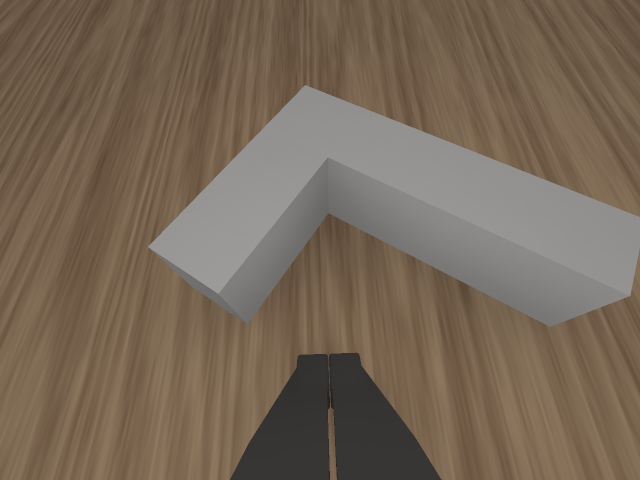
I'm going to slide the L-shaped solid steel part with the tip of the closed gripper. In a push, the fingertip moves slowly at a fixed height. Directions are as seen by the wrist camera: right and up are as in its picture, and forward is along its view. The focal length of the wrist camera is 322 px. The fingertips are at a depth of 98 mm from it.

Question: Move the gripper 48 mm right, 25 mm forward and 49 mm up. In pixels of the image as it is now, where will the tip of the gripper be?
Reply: (452, 209)

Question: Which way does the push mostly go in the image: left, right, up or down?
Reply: up

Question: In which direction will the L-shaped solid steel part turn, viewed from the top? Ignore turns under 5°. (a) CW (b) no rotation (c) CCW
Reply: c

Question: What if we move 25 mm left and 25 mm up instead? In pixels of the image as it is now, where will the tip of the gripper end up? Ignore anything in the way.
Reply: (245, 281)

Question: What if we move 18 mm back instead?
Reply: (329, 390)
